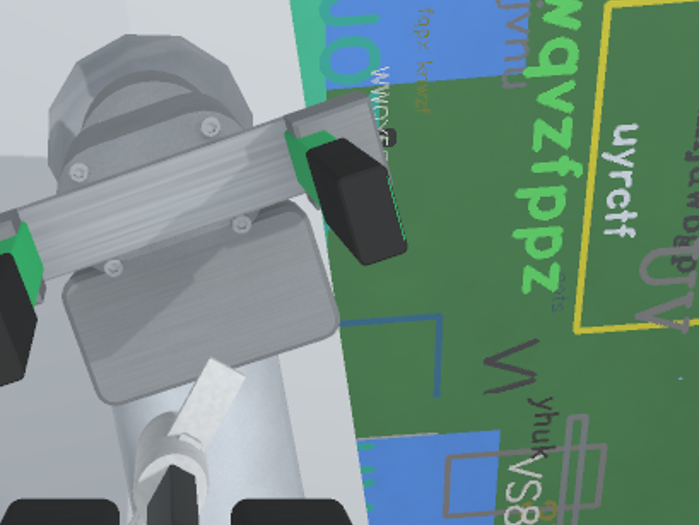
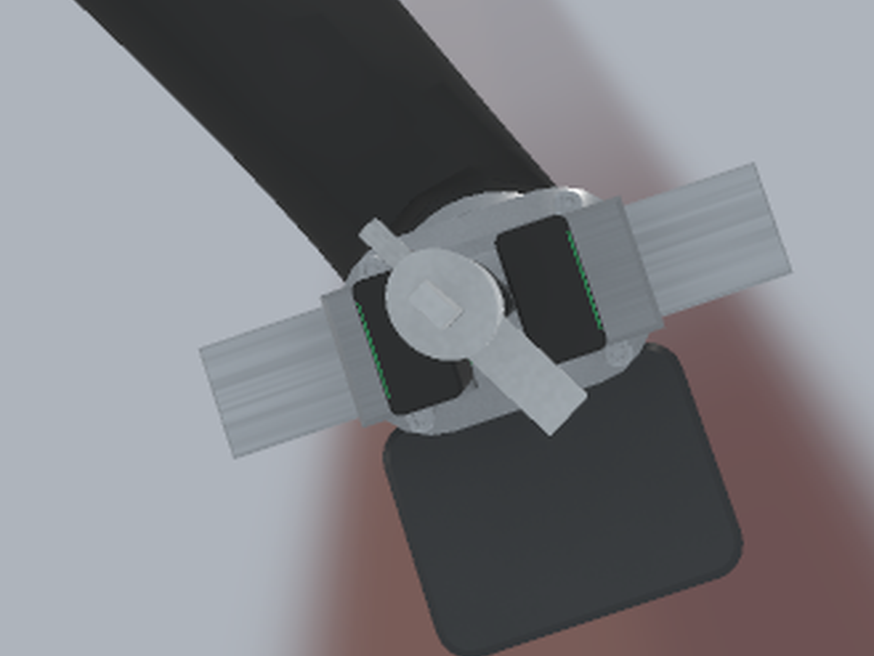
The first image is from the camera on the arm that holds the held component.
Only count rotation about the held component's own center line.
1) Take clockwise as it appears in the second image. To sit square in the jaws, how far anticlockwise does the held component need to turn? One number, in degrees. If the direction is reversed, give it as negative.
-28
